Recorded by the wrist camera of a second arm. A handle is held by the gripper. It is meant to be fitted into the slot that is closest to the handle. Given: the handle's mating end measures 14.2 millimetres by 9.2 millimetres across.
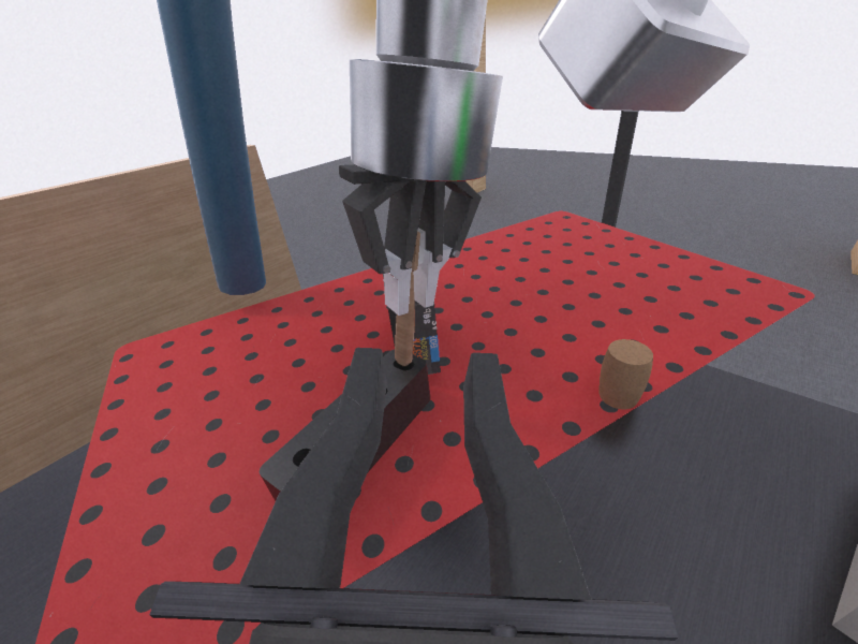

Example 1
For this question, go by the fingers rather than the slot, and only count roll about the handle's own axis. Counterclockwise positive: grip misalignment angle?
+19°
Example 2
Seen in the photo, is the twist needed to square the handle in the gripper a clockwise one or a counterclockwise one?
It's a clockwise twist.
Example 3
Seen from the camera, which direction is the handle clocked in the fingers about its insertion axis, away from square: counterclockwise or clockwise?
counterclockwise
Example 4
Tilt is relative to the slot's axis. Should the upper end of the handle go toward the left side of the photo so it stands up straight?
Yes
